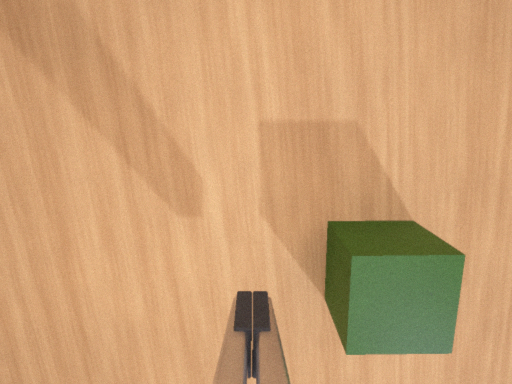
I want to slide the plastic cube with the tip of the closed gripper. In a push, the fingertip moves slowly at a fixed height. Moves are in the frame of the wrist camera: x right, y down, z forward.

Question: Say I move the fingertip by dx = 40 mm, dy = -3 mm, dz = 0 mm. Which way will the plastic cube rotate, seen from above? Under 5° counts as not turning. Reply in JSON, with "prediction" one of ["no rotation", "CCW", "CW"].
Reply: {"prediction": "no rotation"}
